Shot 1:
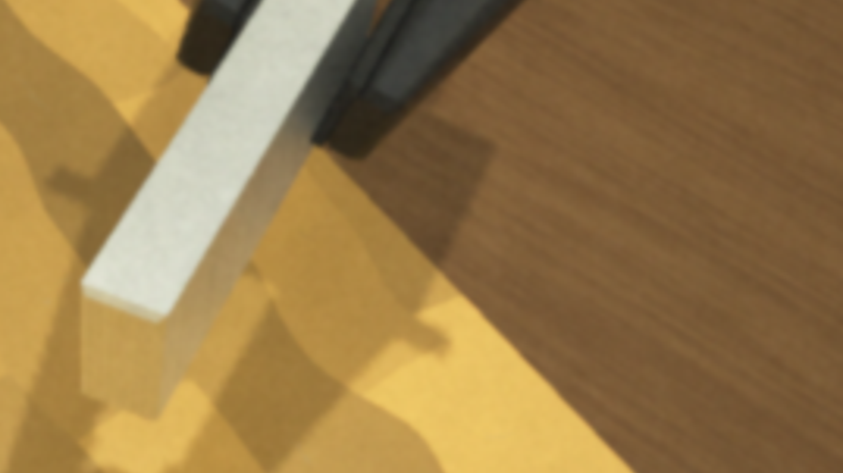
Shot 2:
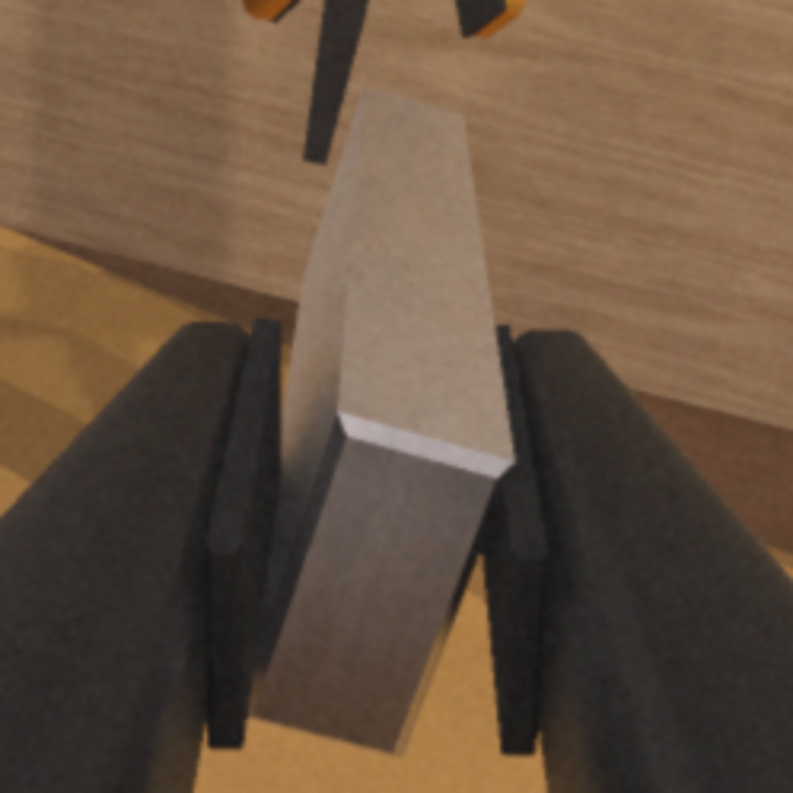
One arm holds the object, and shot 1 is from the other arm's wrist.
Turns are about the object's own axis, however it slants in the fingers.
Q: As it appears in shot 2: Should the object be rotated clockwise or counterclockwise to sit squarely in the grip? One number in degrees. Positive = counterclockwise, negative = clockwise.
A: 16

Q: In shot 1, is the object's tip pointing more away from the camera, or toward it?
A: toward

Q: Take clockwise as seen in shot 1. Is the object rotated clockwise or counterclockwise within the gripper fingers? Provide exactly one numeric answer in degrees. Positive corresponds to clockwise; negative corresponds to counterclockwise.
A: -16

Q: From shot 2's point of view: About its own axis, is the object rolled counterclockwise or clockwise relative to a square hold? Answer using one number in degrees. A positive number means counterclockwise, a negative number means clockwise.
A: -16

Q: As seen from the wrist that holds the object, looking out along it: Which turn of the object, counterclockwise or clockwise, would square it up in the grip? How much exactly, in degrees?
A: counterclockwise, 16 degrees
